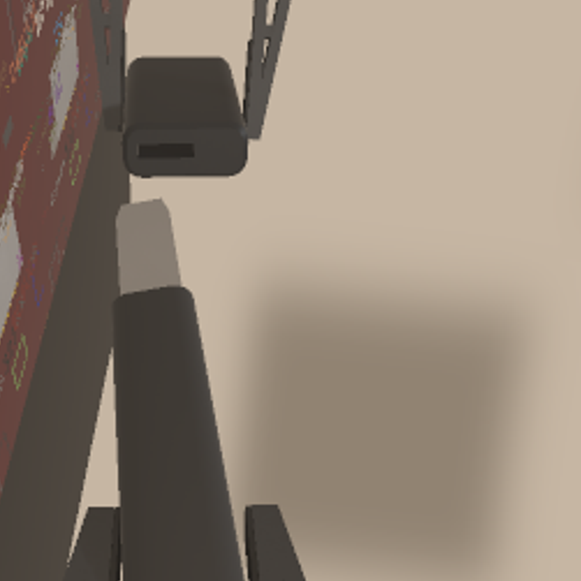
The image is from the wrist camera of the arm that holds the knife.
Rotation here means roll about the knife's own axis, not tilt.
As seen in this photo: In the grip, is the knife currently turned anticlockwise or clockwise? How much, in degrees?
8° anticlockwise
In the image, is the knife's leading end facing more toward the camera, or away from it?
away
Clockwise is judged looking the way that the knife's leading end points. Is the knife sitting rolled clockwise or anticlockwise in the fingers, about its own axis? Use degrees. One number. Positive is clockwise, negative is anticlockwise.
-8
